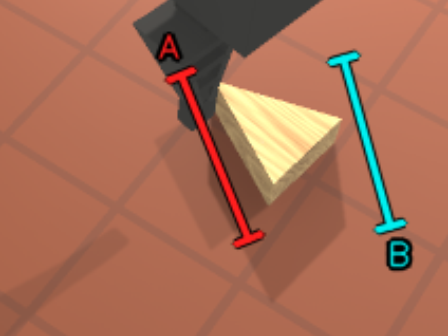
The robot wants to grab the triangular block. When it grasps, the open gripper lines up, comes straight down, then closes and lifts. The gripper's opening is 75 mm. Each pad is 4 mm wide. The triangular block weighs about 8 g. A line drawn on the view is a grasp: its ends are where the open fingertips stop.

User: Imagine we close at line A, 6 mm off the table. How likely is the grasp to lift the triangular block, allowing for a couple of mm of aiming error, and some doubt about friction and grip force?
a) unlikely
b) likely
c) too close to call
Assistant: a
